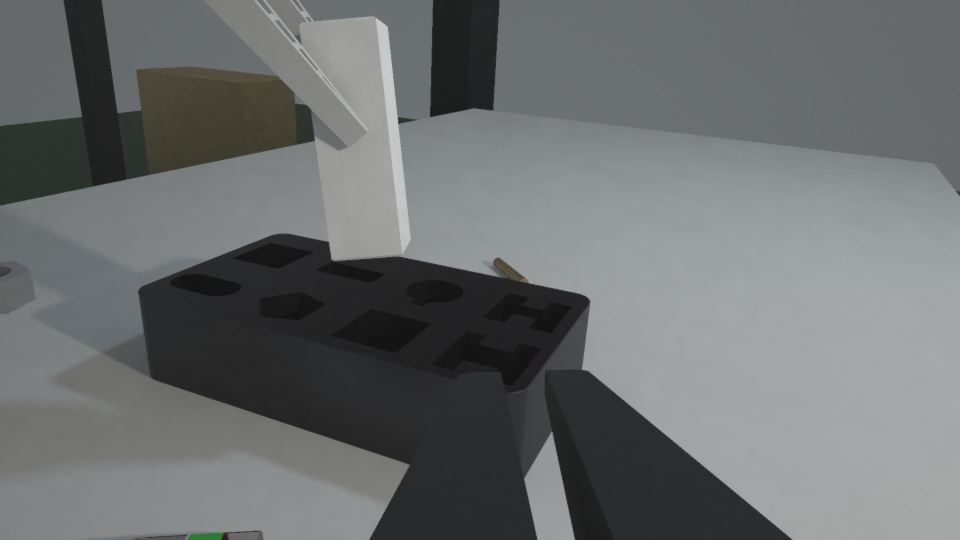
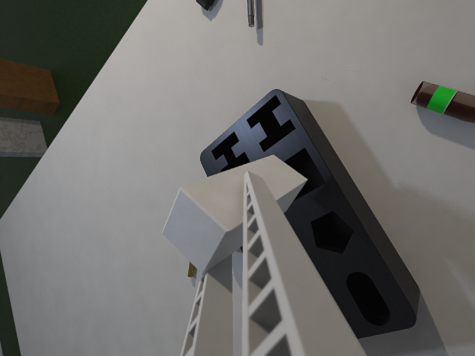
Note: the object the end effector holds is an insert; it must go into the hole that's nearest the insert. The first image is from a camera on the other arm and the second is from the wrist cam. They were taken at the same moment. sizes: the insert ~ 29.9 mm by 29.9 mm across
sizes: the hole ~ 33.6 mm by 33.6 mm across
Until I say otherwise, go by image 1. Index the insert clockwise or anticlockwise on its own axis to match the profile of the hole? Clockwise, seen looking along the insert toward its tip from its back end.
clockwise

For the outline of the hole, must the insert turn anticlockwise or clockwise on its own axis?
clockwise

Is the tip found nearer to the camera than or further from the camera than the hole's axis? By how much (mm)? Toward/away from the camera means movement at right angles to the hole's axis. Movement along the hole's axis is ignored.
further, 2.7 mm

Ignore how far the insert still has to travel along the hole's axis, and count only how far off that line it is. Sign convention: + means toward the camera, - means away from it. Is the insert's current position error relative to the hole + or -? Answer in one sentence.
The error is -.

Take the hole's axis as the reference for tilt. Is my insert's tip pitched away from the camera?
No.

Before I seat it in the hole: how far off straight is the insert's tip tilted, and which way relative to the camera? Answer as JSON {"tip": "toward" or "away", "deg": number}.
{"tip": "toward", "deg": 7.9}

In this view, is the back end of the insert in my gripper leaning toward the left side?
Yes

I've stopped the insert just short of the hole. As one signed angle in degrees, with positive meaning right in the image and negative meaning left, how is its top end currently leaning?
-6.5°

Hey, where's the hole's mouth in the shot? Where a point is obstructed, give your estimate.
(382, 329)

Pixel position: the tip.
(373, 251)

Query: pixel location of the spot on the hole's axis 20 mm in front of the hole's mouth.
(382, 289)

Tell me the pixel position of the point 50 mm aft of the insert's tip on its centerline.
(359, 136)

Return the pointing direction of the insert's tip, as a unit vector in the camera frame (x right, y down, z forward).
[0.08, 0.97, 0.24]

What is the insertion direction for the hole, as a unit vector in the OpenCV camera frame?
[-0.05, 0.93, 0.36]

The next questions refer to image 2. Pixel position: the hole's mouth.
(298, 175)

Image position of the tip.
(280, 182)

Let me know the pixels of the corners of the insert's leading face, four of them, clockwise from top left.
(274, 156), (306, 179), (286, 209), (257, 186)

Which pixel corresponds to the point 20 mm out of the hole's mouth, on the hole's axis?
(287, 176)

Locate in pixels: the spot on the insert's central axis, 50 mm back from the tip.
(244, 203)

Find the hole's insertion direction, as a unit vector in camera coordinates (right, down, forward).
[0.59, -0.05, 0.81]

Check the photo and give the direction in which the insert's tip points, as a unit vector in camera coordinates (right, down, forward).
[0.54, -0.22, 0.81]

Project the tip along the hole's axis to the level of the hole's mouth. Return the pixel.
(300, 180)

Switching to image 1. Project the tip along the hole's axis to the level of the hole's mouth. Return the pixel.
(373, 327)

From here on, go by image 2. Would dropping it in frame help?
No

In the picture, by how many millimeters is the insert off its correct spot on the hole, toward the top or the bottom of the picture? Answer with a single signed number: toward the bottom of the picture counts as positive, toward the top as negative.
+4.4 mm
